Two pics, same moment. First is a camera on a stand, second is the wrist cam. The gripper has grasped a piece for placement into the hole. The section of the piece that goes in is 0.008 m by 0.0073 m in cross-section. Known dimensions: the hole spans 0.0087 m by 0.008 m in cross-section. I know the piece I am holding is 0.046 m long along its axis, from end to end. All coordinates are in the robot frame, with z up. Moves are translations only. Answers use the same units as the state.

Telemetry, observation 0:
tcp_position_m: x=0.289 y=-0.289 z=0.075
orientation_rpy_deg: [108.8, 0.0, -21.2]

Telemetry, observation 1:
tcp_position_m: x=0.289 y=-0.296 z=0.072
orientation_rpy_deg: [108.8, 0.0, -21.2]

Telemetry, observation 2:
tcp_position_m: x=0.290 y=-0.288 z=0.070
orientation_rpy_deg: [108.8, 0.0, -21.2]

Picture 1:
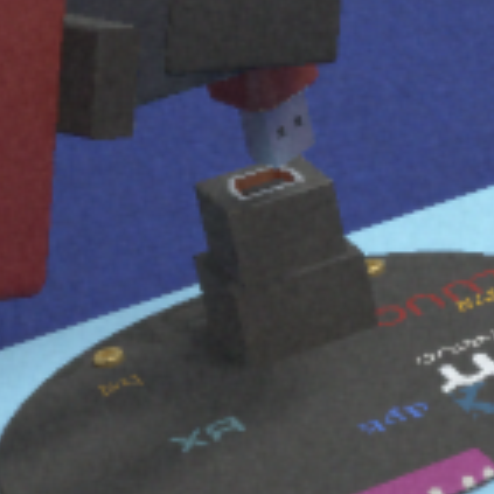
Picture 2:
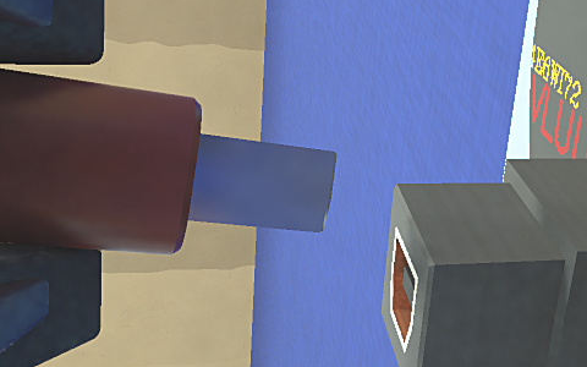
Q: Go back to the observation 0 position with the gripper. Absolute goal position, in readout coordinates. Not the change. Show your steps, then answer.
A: Now at x=0.290 y=-0.288 z=0.070
Move by x=-0.001 y=-0.001 z=0.005
x: 0.290 - 0.001 = 0.289
y: -0.288 - 0.001 = -0.289
z: 0.070 + 0.005 = 0.075
=> x=0.289 y=-0.289 z=0.075
